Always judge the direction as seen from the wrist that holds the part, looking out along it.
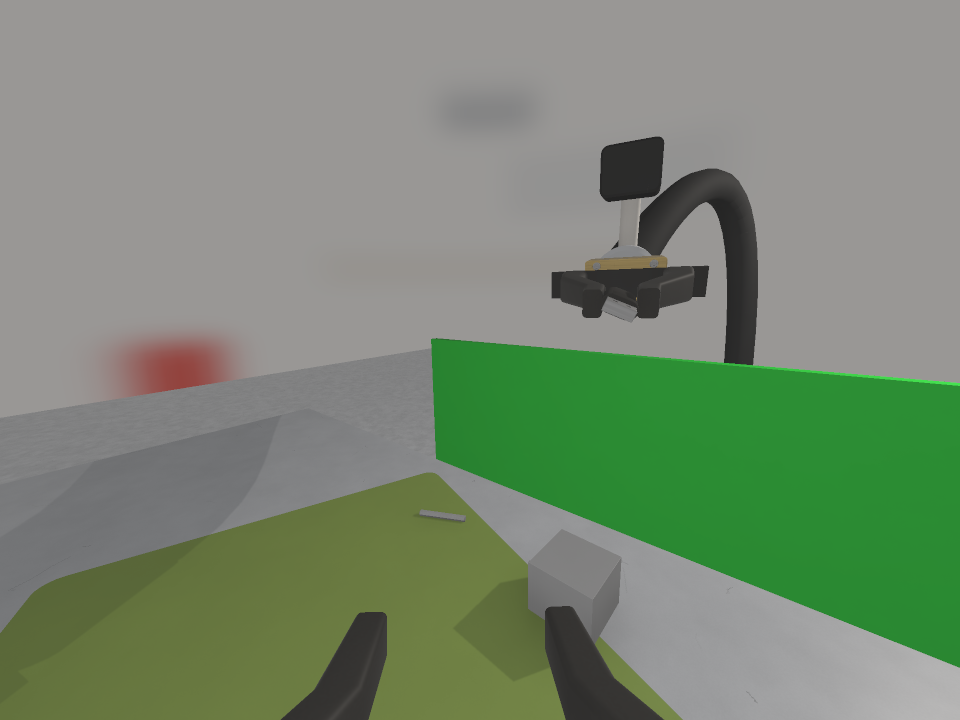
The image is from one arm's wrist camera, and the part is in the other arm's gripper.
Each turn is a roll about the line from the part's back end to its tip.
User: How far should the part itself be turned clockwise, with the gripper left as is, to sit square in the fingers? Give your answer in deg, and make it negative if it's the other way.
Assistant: 24
